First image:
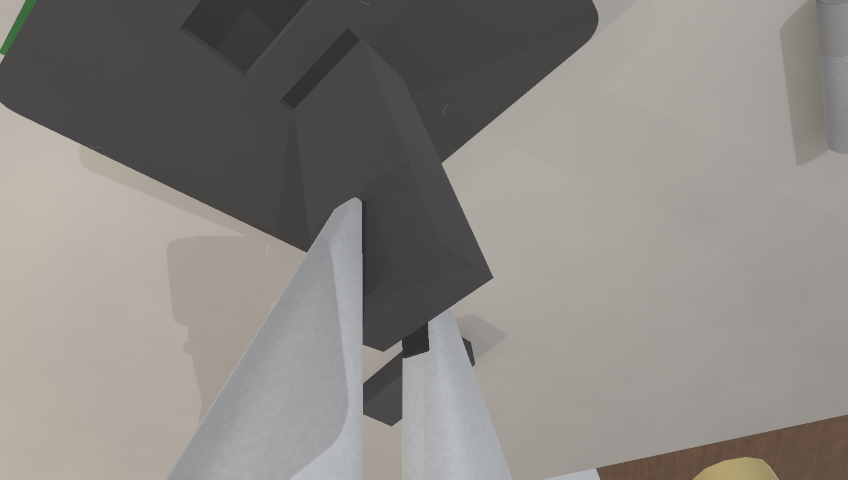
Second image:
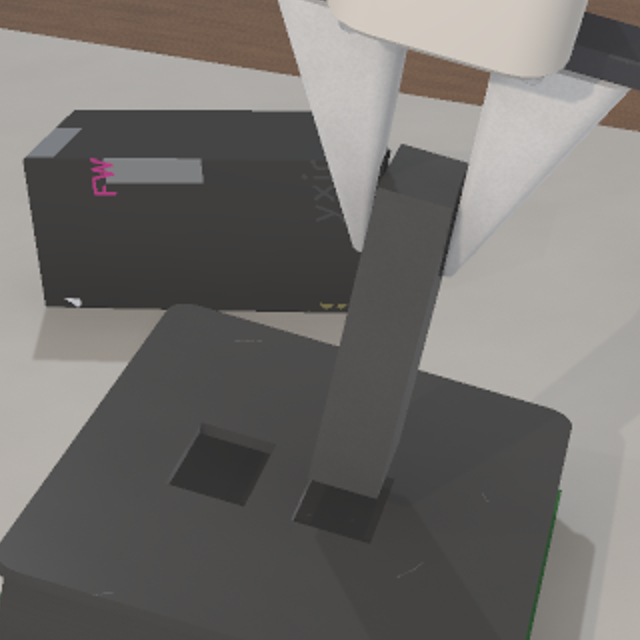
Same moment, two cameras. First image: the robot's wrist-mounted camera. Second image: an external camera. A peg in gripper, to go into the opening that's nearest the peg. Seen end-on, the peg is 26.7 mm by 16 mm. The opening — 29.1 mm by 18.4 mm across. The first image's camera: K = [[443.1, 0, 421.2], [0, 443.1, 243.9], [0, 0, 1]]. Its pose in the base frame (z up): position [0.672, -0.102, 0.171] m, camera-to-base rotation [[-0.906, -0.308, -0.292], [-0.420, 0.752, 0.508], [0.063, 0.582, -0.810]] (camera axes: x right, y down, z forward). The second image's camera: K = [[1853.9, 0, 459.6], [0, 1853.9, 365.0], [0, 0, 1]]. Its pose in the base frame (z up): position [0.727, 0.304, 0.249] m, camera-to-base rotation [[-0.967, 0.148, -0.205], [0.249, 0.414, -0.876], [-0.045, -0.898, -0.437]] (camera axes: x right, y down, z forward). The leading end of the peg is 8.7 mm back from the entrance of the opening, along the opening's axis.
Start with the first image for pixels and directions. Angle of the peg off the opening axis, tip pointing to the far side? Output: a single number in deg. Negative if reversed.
0
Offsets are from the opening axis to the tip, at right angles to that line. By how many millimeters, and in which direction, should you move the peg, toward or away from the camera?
2 mm away from the camera
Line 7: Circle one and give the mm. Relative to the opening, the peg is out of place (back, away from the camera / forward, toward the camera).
Forward, toward the camera, 2 mm
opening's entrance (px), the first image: (336, 87)
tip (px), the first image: (348, 93)
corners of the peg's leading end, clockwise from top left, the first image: (361, 37), (402, 78), (337, 140), (294, 108)
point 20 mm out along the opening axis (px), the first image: (346, 124)
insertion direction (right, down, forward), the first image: [-0.25, -0.72, 0.65]
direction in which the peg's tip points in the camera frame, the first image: [-0.25, -0.72, 0.65]
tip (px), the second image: (354, 459)
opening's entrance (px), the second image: (344, 499)
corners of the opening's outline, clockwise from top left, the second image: (319, 457), (394, 479), (370, 543), (290, 520)
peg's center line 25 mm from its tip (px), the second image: (378, 366)
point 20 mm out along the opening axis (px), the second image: (362, 425)
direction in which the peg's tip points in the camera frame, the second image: [-0.23, 0.85, 0.46]
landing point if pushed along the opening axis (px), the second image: (346, 491)
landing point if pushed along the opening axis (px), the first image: (344, 78)
